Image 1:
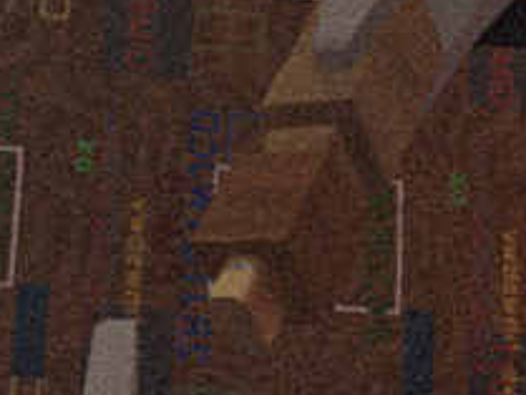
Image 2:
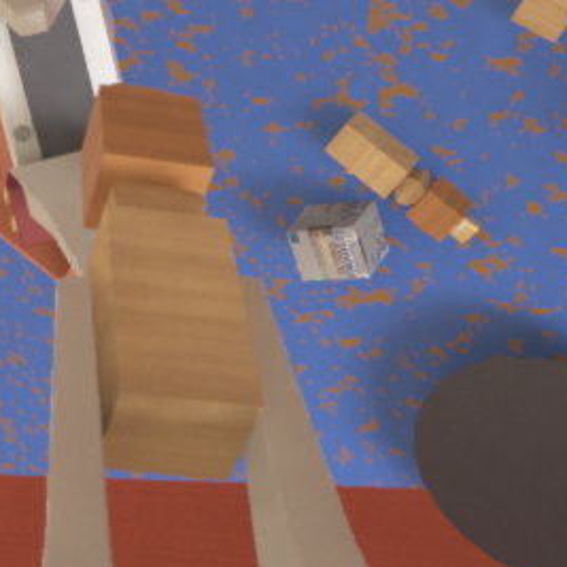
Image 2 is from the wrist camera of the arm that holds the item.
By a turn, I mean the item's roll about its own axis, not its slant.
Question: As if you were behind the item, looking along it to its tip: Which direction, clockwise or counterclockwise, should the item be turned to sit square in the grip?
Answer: counterclockwise

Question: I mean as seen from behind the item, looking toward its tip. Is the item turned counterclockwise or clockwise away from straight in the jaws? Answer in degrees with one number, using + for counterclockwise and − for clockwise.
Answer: -9.8

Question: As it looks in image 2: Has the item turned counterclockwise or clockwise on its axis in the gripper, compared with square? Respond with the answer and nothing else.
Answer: clockwise

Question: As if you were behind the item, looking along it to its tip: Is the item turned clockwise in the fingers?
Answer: yes
